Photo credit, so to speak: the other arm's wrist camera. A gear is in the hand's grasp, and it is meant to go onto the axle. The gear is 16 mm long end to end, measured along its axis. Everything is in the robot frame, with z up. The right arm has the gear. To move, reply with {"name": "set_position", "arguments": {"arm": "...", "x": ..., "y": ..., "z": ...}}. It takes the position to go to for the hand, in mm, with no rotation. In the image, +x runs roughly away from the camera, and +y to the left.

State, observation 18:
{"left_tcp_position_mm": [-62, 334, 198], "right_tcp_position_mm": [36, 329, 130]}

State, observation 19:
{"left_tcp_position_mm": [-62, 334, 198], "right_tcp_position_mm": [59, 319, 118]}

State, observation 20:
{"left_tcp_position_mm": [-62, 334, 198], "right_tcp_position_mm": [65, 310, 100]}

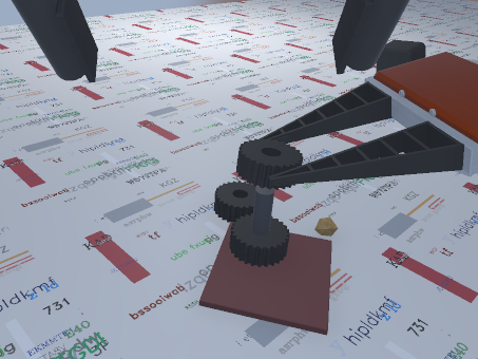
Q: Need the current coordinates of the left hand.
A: [-62, 334, 198]
